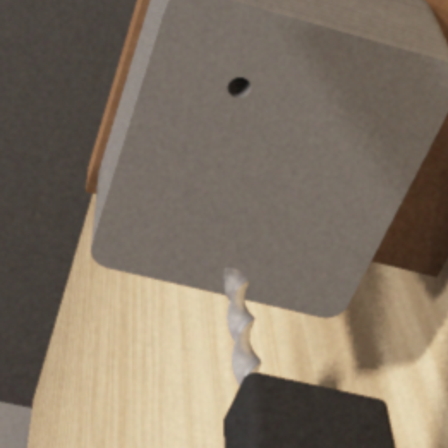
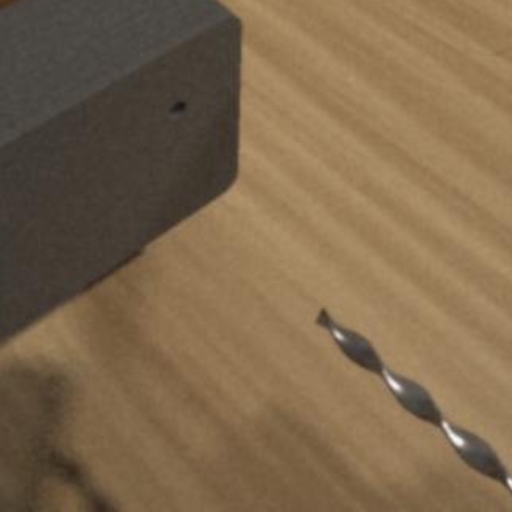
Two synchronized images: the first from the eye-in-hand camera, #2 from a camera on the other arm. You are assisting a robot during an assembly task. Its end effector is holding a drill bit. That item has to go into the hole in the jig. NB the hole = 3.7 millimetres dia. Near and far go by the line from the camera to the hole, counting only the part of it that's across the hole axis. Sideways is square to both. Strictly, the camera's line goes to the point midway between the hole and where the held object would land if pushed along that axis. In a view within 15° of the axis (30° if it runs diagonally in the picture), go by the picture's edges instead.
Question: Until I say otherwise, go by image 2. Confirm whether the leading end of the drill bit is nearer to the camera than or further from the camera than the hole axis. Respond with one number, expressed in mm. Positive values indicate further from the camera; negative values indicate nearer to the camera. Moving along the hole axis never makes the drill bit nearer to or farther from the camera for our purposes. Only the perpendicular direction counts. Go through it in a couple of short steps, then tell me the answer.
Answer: Image 2: leading end at [320, 315], hole at [176, 110]
Image 1: leading end at [235, 274], hole at [239, 87]
Let g be the gap along the axis, d the offset away from image 2's camera, and s the offset to the right in image 2
s ≈ -5.5 mm
In image 2 it looks 32.2 mm out along the axis: 0.85 g + 0.52 d + 0.01 s = 32.2
In image 1 it looks -3.0 mm across the axis (right is positive): 1.0 d + 0.01 s = -3.0
Solving: g = 39.7 mm, d = -2.9 mm
Answer: -2.9

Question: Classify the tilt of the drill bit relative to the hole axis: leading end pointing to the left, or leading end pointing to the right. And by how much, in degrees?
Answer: Left, 6°

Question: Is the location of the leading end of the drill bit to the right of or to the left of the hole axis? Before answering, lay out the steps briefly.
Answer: Leading end at [320, 315], hole at [176, 110]
Gap along the axis ≈ 39.6 mm
Pushed straight in, it lands at [145, 127]
Its miss has a component of 34.6 px to the left
Scale that way ≈ 6.27 px/mm
Offset = 34.6 / 6.27 = 5.5 mm
Answer: Left

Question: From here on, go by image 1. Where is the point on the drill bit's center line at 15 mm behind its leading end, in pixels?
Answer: [244, 342]

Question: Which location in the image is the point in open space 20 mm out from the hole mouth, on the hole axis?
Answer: [246, 155]

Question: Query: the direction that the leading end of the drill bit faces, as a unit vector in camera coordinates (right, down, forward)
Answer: [-0.03, -0.52, 0.85]

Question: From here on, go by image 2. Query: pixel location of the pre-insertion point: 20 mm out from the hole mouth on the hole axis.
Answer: [258, 193]

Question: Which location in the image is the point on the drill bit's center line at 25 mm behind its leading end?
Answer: [488, 463]

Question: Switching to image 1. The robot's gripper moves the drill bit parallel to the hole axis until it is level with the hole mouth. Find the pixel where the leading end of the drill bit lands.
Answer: [223, 120]
